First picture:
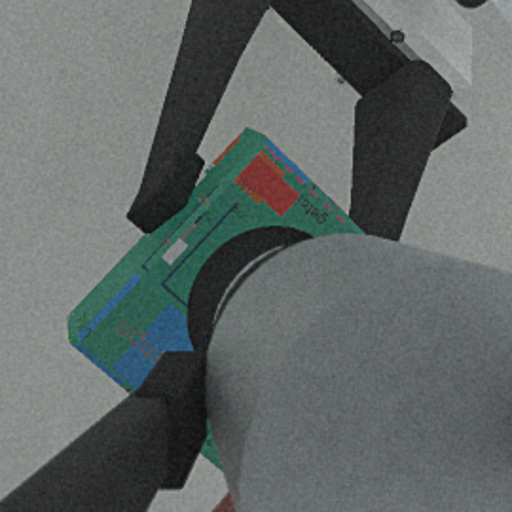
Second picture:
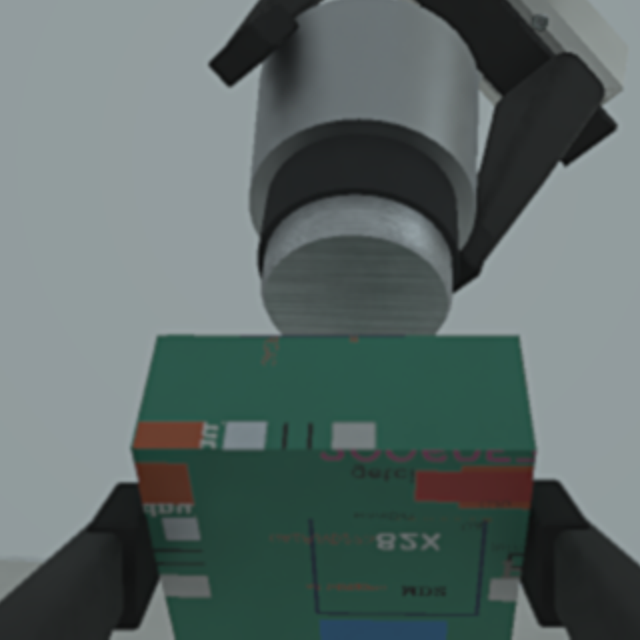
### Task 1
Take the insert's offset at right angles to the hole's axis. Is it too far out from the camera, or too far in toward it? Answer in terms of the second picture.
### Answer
Too far in toward the camera, 1.8 mm.

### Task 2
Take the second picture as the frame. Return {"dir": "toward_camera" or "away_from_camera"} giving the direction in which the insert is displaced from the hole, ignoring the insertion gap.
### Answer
{"dir": "toward_camera"}

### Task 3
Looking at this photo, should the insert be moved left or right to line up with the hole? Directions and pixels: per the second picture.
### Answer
It should be moved left.

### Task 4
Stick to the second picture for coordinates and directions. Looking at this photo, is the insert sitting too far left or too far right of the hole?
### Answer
It's sitting too far right.

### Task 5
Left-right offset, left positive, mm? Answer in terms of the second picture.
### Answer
-2.8 mm

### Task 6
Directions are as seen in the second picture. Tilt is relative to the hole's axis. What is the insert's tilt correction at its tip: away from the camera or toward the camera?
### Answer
The tip needs 2° toward the camera.
